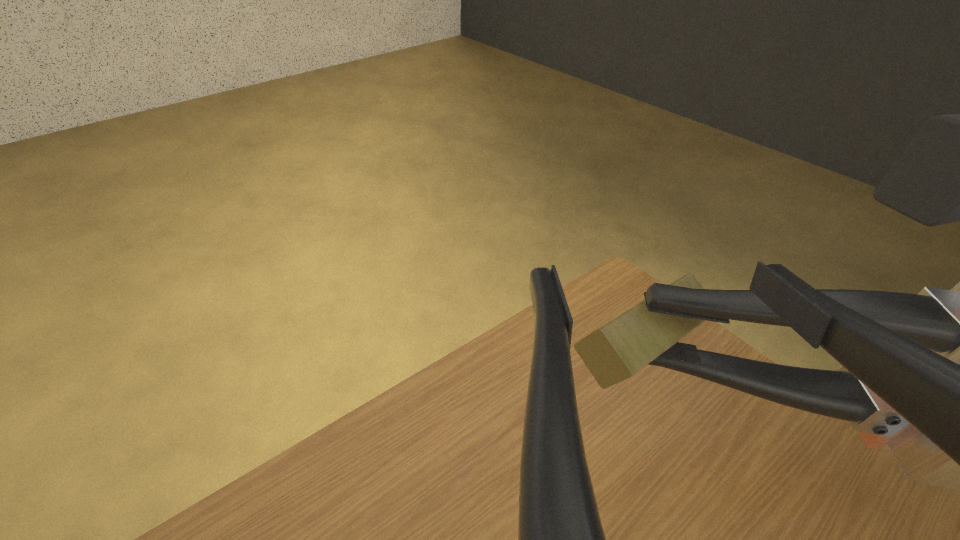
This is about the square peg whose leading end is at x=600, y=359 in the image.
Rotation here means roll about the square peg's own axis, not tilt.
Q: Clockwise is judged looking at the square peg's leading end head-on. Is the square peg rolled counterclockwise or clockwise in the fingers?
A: Clockwise
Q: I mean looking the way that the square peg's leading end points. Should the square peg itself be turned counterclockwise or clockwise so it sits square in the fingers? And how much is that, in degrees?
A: 23° clockwise
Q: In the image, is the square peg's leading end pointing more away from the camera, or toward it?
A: Toward
